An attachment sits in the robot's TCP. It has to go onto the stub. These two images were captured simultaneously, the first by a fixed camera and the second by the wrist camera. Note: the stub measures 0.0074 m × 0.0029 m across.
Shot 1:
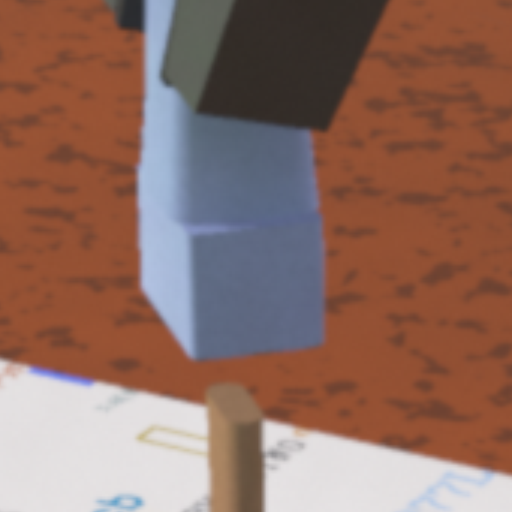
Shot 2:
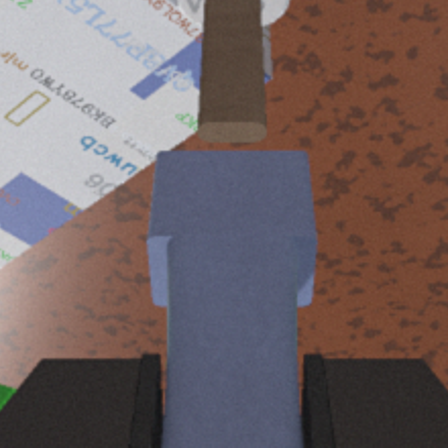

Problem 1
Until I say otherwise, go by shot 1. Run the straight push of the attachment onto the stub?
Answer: Yes. It's lined up and straight, so push it straight on.
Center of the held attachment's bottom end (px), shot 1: x=232, y=318
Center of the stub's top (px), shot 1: x=234, y=402
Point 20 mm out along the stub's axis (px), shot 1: x=227, y=145
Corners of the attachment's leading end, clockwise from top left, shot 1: x=140, y=288, x=270, y=274, x=326, y=348, x=192, y=364
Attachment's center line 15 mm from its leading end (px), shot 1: x=227, y=122
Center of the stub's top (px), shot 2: x=232, y=132
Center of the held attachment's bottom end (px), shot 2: x=232, y=183
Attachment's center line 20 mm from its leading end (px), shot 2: x=232, y=392
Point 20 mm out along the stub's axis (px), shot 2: x=231, y=309
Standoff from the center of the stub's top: 0.67 cm
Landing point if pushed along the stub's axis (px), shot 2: x=232, y=132
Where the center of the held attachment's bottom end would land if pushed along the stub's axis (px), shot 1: x=234, y=403
